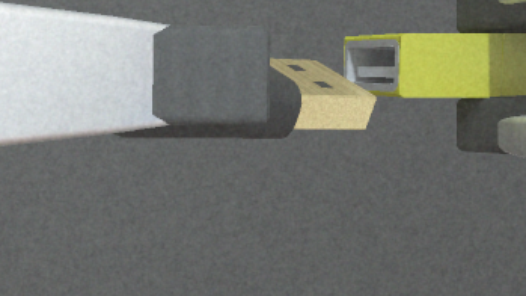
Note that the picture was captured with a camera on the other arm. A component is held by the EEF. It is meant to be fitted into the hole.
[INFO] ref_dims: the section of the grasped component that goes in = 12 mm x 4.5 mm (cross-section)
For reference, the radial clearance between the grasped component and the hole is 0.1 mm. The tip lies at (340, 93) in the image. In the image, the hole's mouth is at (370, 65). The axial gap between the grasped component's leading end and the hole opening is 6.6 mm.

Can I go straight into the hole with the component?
Not yet. Swing the component's tail end 16.0° to the far side, pivoting on its tip. Turn it 22.1° counterclockwise, as seen from its tail end. Shift the component 3.7 mm toward the top of the picture and 5.1 mm to the far side. Then slide it straight in.

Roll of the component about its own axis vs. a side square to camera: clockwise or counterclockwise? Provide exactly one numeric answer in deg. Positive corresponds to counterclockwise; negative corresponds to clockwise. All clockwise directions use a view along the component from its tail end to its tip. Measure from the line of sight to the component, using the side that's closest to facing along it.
-23.0

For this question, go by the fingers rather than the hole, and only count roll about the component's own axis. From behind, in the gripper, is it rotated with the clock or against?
with

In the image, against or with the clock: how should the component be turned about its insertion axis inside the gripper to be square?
against the clock

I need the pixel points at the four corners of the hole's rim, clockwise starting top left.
(348, 47), (395, 46), (394, 84), (347, 82)

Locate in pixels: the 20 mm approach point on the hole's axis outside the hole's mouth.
(223, 65)

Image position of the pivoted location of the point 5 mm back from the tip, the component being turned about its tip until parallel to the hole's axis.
(302, 93)

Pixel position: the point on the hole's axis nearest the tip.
(322, 65)

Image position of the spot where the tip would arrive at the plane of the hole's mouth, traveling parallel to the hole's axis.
(390, 93)
